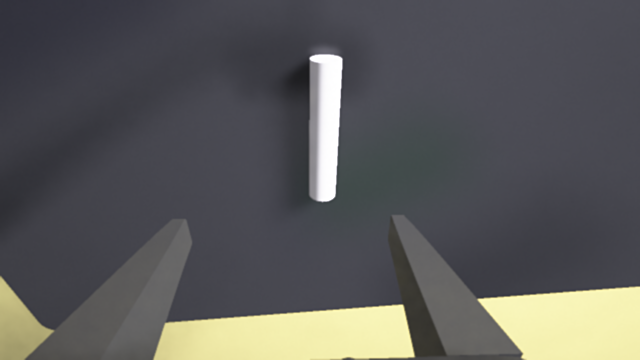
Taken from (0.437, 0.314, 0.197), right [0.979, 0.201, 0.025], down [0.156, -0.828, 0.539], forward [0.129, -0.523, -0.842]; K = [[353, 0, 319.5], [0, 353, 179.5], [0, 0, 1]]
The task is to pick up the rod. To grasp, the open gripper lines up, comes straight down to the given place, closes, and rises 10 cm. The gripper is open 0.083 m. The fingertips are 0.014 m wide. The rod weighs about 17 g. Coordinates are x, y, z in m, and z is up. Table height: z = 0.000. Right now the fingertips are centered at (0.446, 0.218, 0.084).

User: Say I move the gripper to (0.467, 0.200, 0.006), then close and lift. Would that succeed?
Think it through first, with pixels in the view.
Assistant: Open fingertips: (258, 174) and (388, 172)
Their height above the table: 0.006 m
Way in: clear.
The fingers overlap it by 0.010 m from their tips.
Width at the pads: 0.016 m
Once gripped, the pads press on it head-on.
Weight: about 17 g
Center of mass: (323, 133), 0.029 m horizontally from the middle of where it's gripped
The pads can hold that.
Answer: Yes.

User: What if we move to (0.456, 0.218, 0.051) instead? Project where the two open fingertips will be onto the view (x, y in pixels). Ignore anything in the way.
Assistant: (227, 188) and (394, 186)

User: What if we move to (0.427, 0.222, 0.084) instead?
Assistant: (139, 216) and (346, 212)

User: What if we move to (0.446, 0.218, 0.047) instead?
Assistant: (210, 181) and (375, 178)

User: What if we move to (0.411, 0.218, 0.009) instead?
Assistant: (163, 136) and (307, 134)
